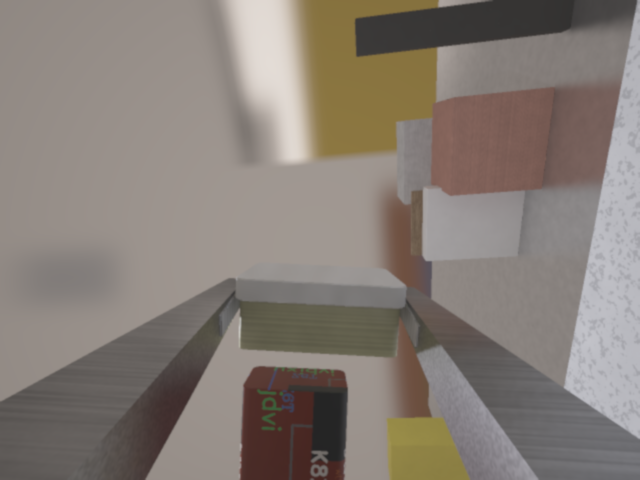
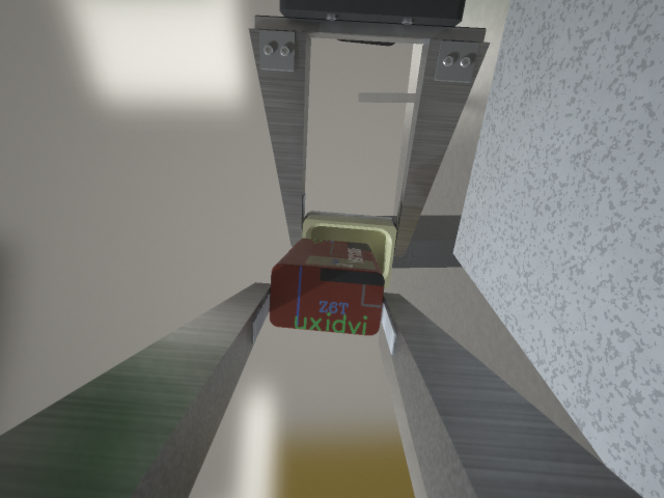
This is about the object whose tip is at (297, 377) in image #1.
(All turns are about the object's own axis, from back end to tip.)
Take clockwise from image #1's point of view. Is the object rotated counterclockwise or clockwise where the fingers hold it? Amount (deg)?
0 deg
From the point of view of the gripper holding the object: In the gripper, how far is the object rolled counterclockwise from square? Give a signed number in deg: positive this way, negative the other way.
0
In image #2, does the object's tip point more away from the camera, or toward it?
away
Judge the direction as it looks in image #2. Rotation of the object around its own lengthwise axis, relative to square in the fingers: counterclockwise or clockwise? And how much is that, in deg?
0 deg
